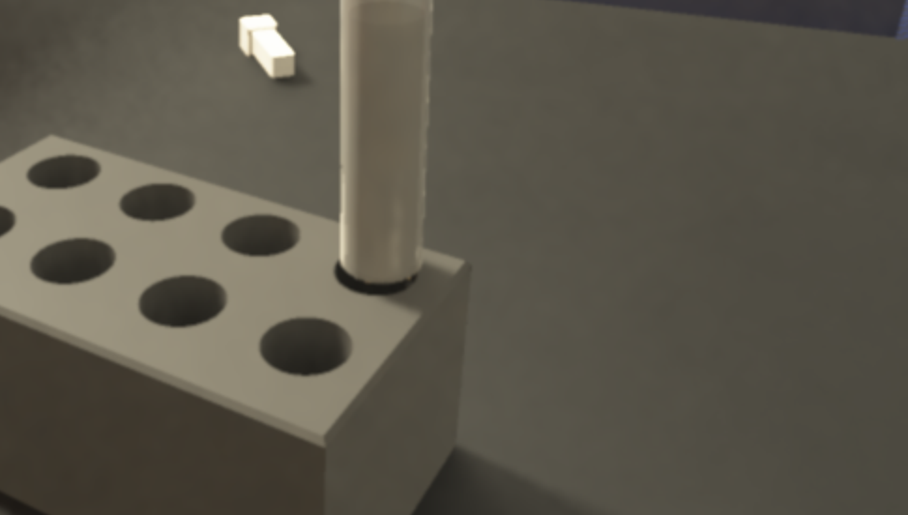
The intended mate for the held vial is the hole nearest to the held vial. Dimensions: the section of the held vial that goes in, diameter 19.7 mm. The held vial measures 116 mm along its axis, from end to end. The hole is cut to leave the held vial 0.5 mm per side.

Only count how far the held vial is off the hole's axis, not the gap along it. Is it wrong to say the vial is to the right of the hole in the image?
No
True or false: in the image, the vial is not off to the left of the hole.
True
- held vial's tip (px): (381, 263)
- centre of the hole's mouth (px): (375, 271)
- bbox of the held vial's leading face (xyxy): [345, 245, 417, 283]
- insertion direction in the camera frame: [-0.03, 0.89, 0.45]
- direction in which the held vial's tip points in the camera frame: [-0.01, 0.91, 0.42]
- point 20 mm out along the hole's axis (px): (378, 200)
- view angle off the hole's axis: 56°
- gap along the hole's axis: 1.9 mm
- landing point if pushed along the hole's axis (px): (381, 270)
